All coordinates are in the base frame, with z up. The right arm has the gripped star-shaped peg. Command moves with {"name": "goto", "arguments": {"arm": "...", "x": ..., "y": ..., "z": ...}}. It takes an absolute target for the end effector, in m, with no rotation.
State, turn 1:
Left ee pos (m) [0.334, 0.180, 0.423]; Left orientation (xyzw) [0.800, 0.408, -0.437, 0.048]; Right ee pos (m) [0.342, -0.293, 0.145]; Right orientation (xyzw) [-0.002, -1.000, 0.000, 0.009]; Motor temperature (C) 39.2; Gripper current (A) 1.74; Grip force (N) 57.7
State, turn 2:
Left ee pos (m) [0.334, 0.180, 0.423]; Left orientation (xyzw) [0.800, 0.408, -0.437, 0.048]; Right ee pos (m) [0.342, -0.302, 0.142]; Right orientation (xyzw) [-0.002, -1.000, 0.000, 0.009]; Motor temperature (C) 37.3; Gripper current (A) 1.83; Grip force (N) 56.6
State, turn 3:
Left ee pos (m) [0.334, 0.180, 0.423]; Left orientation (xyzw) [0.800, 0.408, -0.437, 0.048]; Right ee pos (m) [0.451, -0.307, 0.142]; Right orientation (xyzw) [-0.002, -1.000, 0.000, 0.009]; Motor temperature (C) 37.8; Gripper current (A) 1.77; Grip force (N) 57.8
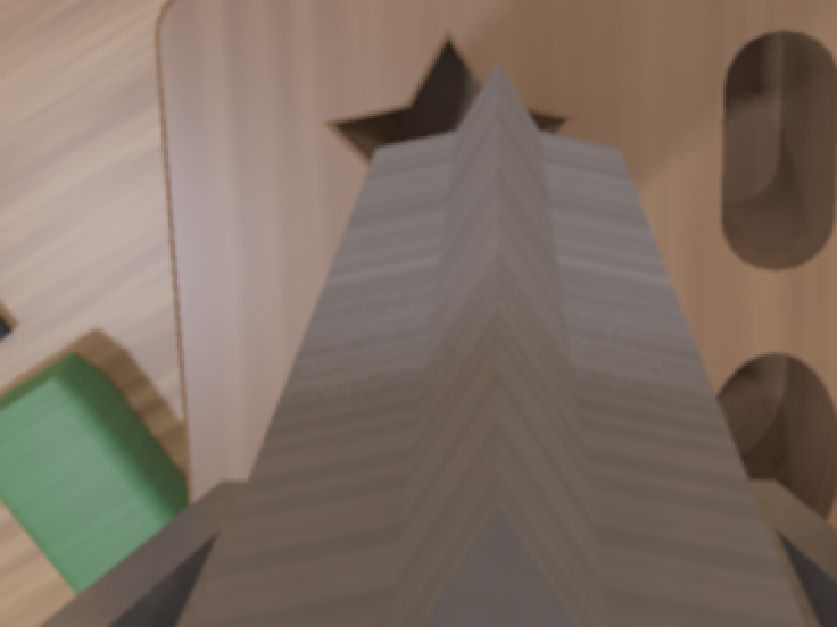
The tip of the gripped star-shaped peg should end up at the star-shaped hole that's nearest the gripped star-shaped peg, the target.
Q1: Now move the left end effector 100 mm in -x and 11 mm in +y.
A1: {"name": "goto", "arguments": {"arm": "left", "x": 0.234, "y": 0.191, "z": 0.423}}
